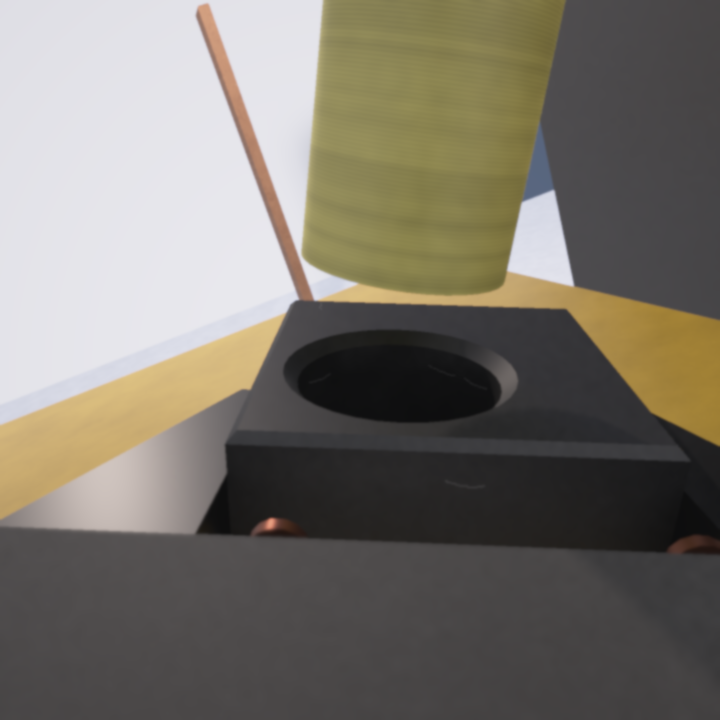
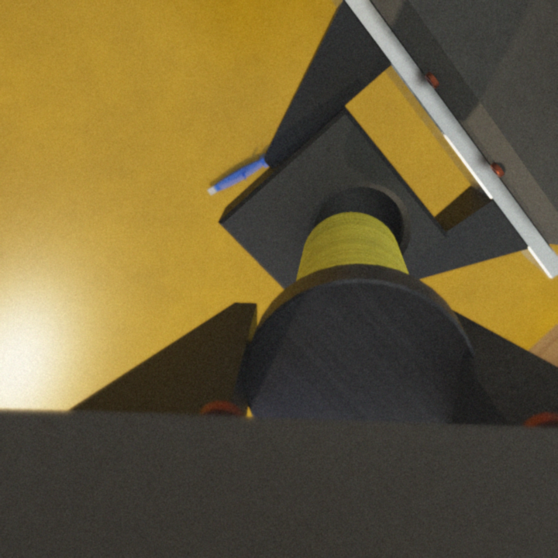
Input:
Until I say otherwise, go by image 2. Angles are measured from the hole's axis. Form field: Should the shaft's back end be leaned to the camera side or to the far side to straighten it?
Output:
The back end should be leaned 5.3° to the far side.
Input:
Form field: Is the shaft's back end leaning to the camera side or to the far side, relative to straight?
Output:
The back end leans 5.3° to the camera side.
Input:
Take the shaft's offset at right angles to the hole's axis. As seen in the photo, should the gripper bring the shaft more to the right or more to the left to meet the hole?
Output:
It should bring it more to the right.
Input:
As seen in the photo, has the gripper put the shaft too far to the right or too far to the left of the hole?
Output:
It has put it too far to the left.
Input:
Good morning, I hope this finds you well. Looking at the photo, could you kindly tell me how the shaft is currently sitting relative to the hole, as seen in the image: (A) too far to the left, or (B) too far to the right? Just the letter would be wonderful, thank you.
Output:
A
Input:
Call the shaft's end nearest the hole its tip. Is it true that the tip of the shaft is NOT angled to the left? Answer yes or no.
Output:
yes
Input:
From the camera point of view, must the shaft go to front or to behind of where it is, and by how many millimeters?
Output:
To front, 2 mm
